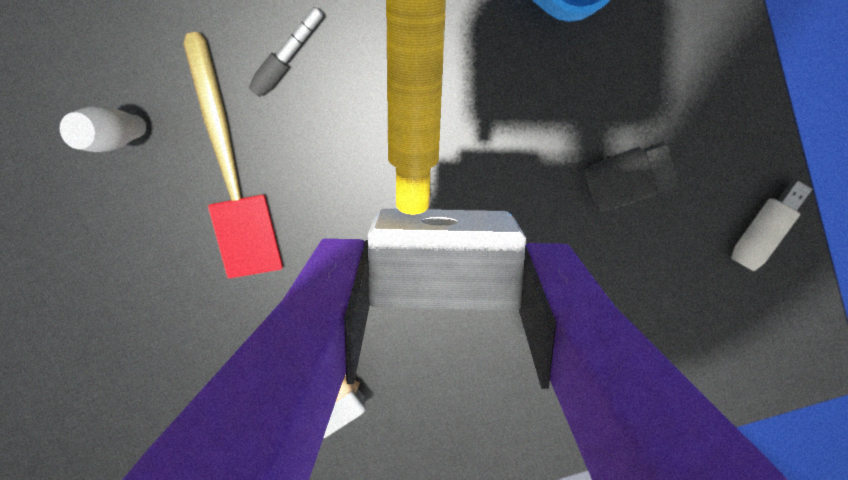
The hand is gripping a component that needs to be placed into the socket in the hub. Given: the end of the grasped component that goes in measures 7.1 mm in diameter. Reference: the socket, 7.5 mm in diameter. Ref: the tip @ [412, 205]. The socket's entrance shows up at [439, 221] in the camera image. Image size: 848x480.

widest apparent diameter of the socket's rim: 35 px
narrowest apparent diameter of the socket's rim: 8 px
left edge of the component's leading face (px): [395, 204]
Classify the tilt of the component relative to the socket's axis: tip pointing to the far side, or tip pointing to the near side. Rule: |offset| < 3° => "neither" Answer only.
far side
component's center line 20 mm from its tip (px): [414, 117]
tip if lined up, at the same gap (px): [440, 205]
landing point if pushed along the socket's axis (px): [412, 220]
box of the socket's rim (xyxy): [422, 217, 457, 225]
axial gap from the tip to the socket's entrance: 3.3 mm
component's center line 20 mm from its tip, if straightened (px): [414, 108]
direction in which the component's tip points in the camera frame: [-0.02, 0.80, 0.60]
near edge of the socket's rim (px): [440, 225]
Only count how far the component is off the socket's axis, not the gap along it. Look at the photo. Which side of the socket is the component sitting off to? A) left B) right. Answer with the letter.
A
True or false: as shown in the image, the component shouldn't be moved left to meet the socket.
True
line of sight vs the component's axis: 57°
